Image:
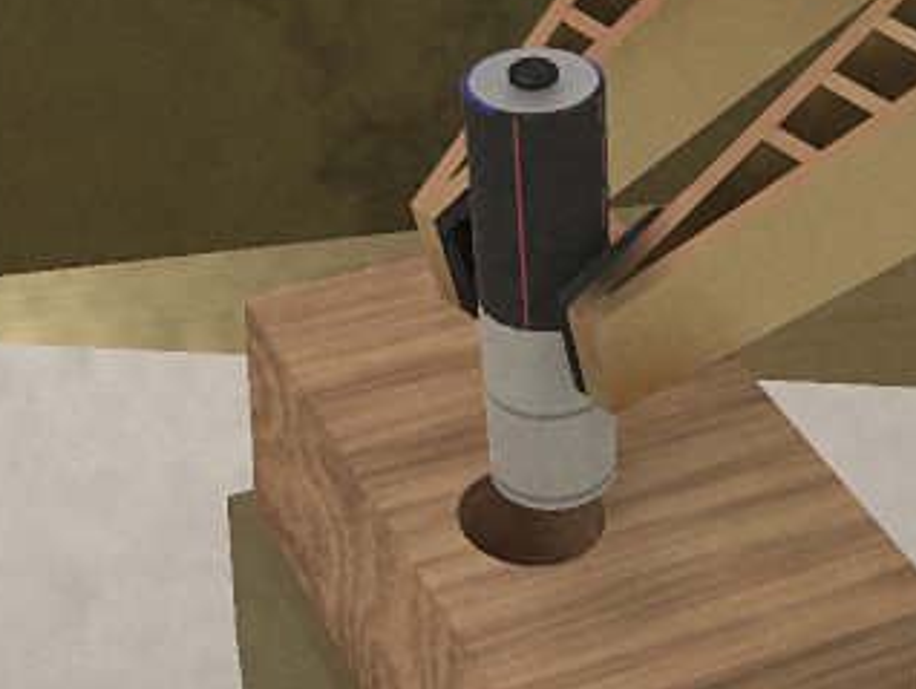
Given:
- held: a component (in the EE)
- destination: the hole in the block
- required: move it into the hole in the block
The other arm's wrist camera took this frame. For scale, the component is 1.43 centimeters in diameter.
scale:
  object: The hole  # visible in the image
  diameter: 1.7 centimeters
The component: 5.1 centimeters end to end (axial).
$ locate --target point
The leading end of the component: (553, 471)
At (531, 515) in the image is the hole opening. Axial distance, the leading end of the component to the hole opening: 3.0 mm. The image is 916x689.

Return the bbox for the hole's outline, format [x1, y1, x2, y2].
[457, 465, 605, 566]
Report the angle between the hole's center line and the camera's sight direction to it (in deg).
47°
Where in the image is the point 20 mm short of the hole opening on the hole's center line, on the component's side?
(541, 378)
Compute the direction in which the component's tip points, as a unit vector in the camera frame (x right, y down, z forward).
[0.00, 0.73, 0.69]
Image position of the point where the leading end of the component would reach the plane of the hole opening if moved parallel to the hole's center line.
(552, 491)
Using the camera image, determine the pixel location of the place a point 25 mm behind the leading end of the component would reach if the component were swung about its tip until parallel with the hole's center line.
(568, 296)
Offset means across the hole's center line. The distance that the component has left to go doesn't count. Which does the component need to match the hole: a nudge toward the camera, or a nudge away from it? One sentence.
It needs a nudge toward the camera.
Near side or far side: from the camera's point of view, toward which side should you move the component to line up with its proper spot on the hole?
Near side
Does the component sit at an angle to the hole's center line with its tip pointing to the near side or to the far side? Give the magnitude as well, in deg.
Near side, 2°
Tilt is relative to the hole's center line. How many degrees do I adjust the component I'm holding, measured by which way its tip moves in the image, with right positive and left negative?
-6°
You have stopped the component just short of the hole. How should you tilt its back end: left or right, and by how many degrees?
Right, 6°
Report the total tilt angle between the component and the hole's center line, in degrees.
6°
